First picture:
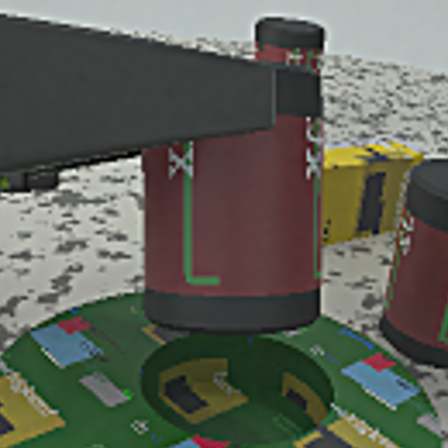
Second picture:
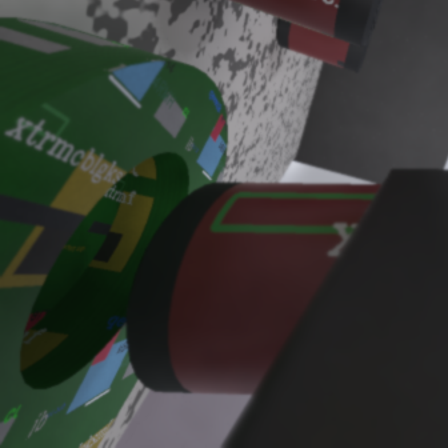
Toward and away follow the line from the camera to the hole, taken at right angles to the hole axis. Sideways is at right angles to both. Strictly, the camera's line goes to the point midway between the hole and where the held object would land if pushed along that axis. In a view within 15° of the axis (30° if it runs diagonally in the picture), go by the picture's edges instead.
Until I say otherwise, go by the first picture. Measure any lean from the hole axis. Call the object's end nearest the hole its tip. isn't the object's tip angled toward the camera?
yes
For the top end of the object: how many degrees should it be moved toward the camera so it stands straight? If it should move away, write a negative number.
+20°
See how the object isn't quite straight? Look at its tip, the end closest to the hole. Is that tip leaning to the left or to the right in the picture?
Right
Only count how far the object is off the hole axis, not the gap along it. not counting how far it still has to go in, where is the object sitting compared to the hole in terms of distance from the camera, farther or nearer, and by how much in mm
farther, 2 mm
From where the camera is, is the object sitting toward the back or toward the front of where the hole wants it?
back
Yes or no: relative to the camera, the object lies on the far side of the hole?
Yes
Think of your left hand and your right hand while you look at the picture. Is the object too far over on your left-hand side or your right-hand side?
It's too far over on the left-hand side.
